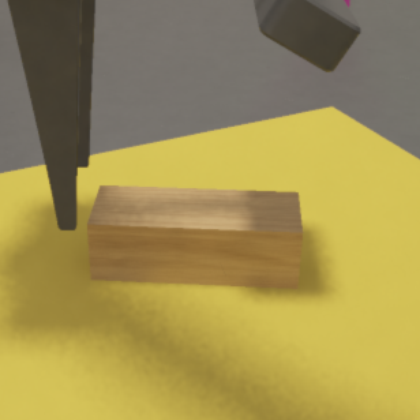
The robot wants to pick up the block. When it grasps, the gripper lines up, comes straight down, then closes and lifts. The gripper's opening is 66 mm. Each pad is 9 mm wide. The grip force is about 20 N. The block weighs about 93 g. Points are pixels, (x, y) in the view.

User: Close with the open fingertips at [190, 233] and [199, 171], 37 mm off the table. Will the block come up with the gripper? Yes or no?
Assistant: No
